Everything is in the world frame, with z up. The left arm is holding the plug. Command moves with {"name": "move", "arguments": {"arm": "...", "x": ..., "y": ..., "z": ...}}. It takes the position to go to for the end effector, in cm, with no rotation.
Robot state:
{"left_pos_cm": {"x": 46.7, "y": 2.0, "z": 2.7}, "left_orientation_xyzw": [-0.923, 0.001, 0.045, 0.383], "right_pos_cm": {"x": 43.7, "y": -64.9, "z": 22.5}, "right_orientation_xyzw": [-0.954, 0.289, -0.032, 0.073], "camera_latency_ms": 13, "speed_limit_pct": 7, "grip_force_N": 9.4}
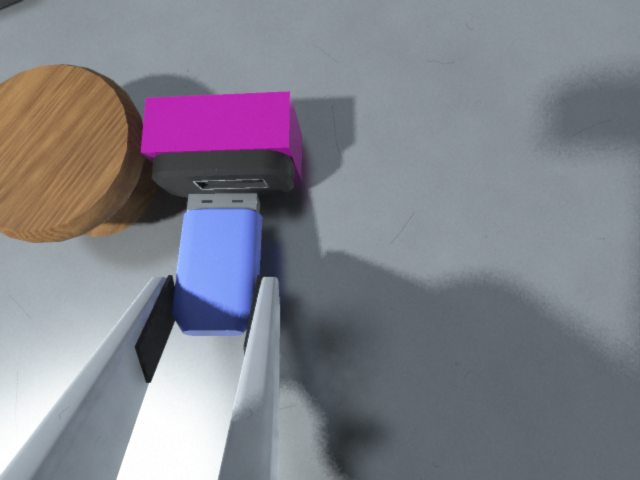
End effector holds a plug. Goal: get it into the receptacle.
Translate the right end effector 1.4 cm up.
{"name": "move", "arguments": {"arm": "right", "x": 43.7, "y": -64.9, "z": 23.9}}
